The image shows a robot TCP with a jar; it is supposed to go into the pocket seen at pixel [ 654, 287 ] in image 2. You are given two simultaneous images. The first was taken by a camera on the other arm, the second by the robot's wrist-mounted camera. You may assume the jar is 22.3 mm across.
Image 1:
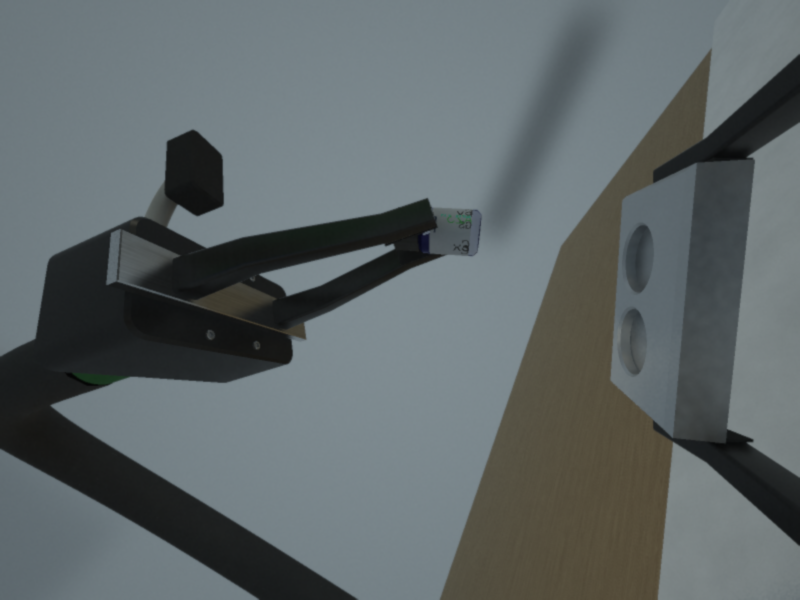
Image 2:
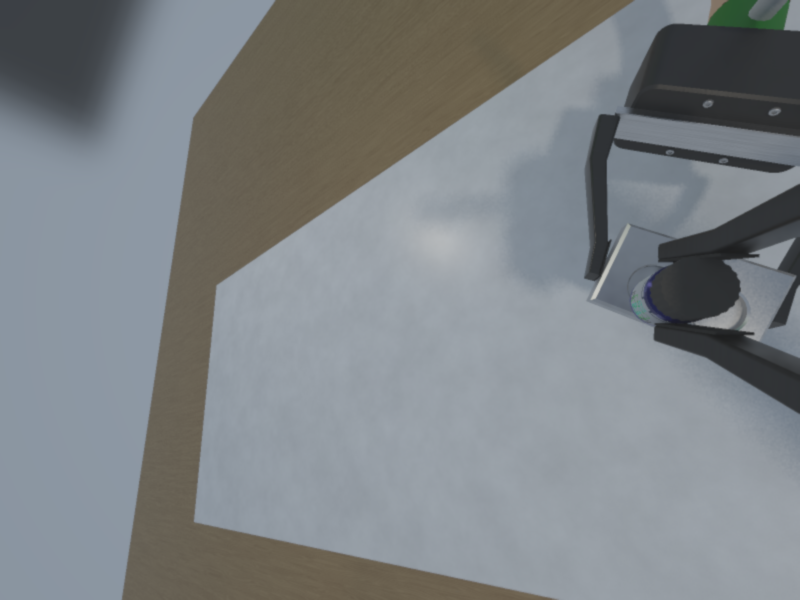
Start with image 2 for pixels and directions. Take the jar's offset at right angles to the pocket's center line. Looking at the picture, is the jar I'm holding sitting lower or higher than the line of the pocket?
lower
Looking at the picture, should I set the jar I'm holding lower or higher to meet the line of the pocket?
higher
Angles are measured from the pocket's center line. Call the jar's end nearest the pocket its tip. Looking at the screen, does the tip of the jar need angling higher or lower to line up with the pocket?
Higher
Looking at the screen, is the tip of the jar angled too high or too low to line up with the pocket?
Too low
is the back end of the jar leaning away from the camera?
no
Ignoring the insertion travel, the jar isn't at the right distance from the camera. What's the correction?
Move it farther from the camera.
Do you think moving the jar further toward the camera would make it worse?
Yes
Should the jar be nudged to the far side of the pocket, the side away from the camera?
Yes
